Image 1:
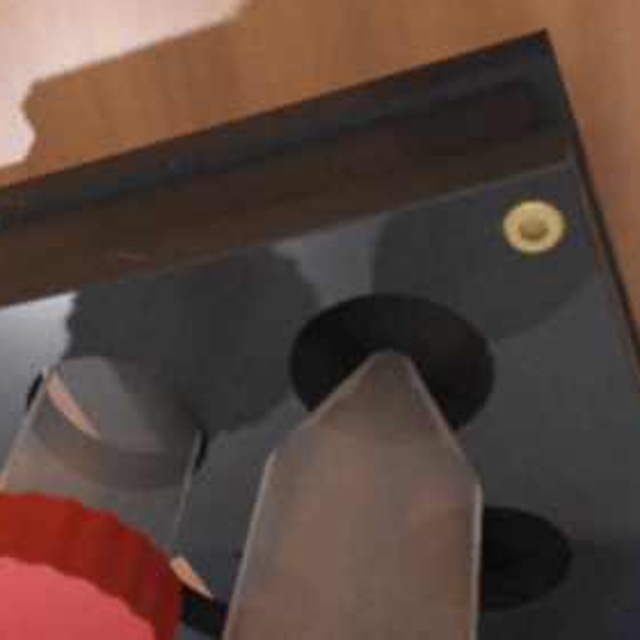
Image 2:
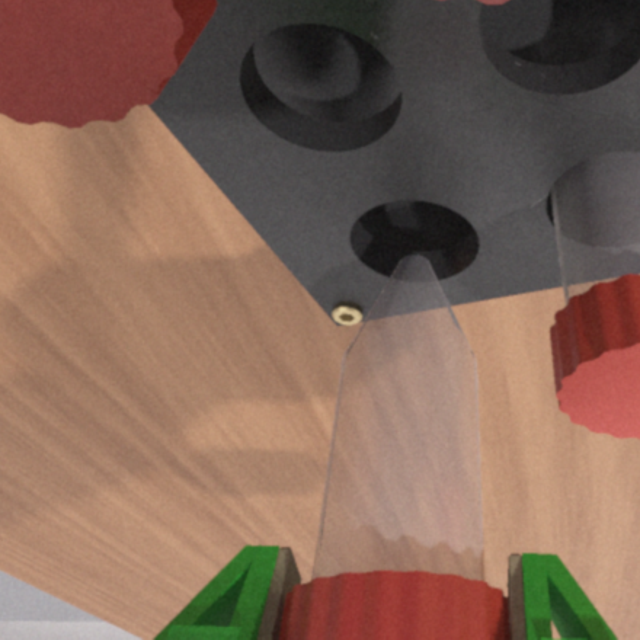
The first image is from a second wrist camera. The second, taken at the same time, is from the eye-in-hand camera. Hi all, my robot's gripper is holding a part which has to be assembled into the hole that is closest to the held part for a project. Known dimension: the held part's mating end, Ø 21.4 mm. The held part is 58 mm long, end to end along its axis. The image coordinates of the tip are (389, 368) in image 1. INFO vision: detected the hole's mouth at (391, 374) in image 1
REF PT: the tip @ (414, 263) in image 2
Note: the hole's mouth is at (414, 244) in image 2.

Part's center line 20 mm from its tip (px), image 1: (370, 500)
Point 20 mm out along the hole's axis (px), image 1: (380, 503)
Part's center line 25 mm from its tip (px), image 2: (407, 401)
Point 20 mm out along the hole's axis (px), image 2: (404, 346)
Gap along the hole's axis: 2.3 mm
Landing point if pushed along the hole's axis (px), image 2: (415, 253)
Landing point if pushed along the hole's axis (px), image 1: (390, 355)
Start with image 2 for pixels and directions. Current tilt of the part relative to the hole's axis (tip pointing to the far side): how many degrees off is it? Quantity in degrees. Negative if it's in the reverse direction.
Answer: 0
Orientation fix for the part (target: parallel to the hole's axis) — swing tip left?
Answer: No
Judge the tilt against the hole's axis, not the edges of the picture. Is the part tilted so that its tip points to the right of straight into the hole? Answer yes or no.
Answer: no
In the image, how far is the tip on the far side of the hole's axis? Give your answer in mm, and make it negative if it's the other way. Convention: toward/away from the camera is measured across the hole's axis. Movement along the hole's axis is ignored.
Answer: 2.8
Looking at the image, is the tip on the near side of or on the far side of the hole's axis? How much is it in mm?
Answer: 2.8 mm to the far side
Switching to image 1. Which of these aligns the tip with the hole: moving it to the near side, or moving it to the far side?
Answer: Far side
